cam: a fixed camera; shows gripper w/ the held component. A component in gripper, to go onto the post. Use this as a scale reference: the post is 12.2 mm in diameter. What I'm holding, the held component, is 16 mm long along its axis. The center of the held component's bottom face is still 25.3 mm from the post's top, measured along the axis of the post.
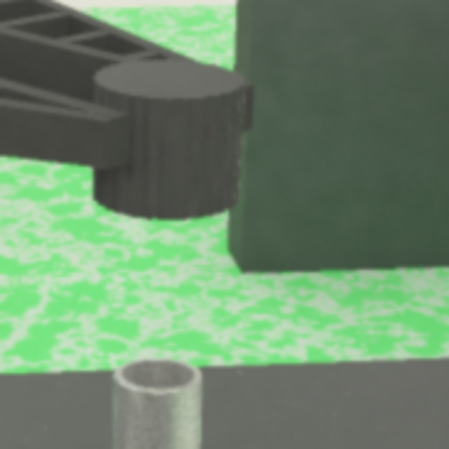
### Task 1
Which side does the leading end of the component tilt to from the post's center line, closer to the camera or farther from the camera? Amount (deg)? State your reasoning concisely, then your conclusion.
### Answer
If it were straight, the component would be seen about 73° from end-on
It's seen about 71° from end-on
Its back end leans 73 - 71 = 2° closer to the camera, so its leading end points farther from the camera
=> farther, 2°

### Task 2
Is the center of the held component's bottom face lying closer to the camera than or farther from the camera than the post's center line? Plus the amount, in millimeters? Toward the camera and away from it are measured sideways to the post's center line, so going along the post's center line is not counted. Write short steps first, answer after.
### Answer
Leading end at (164, 196), post at (158, 373)
Gap along the axis ≈ 25.3 mm
Pushed straight on, it lands at (160, 373)
Its miss has a component of 0.1 px farther from the camera
Scale that way ≈ 2.82 px/mm
Offset = 0.1 / 2.82 = 0.0 mm
=> 0.0 mm

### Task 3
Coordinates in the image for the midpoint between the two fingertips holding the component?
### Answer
(182, 125)

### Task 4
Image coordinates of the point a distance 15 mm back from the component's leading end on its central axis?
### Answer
(169, 84)

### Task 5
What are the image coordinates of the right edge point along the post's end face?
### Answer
(202, 375)

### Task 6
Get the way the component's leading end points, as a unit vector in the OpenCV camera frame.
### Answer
[0.00, 0.91, 0.40]

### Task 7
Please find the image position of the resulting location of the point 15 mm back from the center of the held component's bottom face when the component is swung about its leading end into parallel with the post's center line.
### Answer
(167, 83)
